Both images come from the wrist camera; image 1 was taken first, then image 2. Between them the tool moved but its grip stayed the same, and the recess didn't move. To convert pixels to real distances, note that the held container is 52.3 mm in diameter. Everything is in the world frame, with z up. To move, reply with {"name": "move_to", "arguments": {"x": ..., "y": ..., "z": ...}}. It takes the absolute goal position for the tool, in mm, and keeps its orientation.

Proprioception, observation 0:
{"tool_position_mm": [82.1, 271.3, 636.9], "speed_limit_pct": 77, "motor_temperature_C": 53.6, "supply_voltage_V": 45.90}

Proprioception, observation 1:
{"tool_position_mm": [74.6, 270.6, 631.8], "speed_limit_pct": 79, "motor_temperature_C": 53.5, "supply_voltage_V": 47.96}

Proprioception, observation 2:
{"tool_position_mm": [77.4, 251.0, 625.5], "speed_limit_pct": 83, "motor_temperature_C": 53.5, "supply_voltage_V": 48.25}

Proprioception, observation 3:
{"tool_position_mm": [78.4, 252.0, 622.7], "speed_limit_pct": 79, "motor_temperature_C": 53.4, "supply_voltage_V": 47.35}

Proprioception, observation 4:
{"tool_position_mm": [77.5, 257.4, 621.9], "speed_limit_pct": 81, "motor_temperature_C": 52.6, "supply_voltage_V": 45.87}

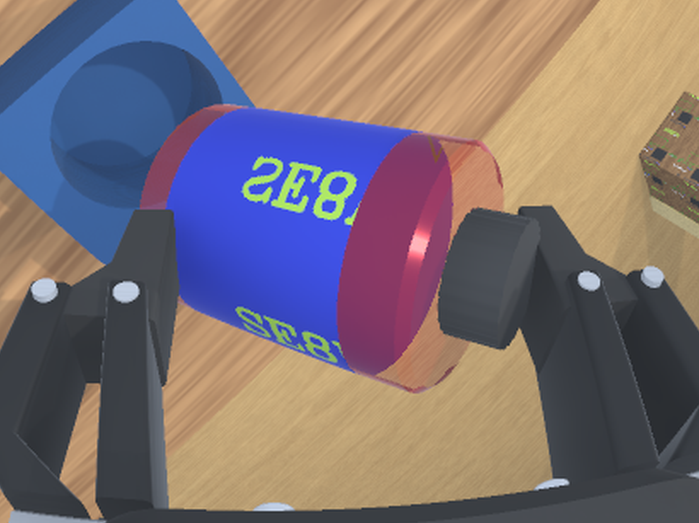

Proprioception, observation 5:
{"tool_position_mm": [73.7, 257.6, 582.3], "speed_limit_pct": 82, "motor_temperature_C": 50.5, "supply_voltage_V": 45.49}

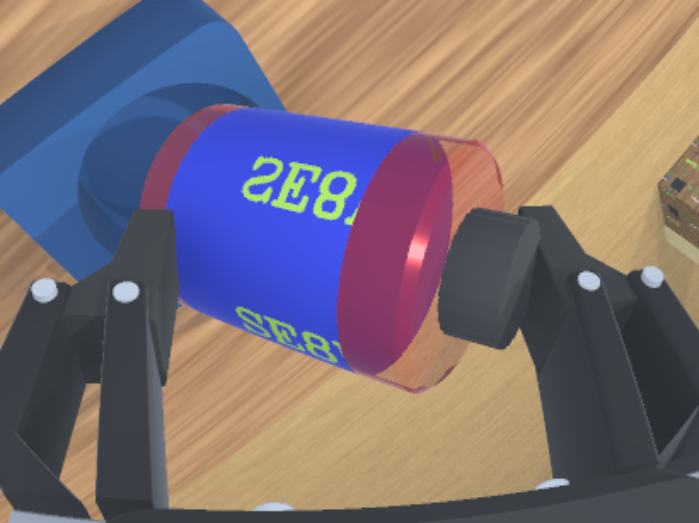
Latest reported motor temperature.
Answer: 50.5 C

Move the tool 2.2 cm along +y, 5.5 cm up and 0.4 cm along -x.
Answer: {"name": "move_to", "arguments": {"x": 69.7, "y": 279.6, "z": 637.3}}
